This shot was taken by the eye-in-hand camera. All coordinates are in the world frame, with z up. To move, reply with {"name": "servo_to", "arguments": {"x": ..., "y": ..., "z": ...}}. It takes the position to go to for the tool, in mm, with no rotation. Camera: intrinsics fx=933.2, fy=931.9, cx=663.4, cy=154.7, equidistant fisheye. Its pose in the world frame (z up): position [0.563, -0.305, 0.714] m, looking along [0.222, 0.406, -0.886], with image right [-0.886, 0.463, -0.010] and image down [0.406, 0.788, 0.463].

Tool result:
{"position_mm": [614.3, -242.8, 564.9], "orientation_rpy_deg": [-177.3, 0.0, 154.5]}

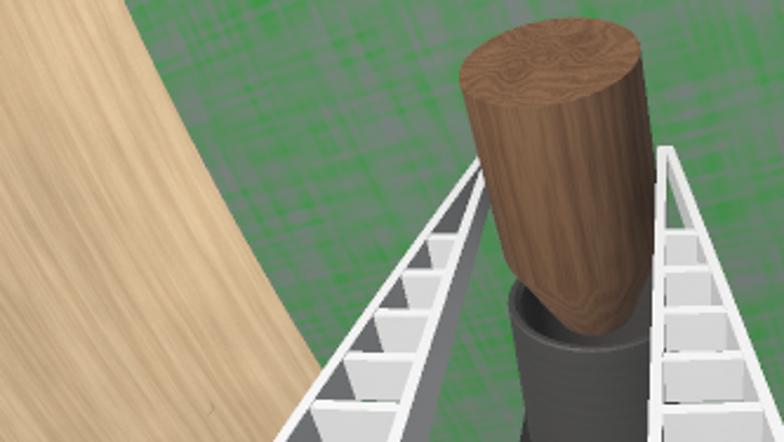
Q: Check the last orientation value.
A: [-177.3, 0.0, 154.5]
